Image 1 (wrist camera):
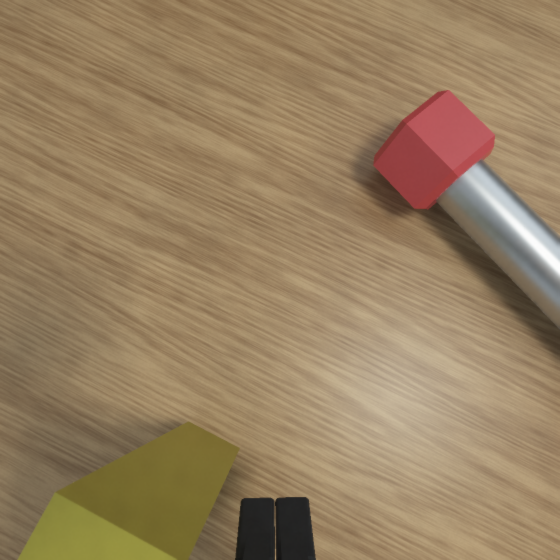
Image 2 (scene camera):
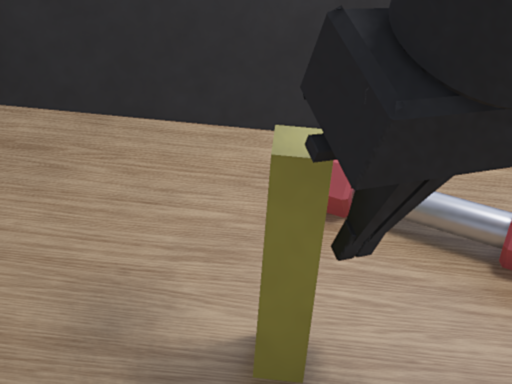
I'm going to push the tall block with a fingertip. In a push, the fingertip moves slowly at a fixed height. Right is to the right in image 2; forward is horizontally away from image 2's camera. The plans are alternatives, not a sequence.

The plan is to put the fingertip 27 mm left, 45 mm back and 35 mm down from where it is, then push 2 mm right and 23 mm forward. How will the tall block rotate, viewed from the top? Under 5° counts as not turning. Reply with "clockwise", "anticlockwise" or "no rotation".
anticlockwise

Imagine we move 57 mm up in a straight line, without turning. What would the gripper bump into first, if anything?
Nothing

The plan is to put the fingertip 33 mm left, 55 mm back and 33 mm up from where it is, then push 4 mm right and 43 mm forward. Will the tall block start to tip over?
Yes.
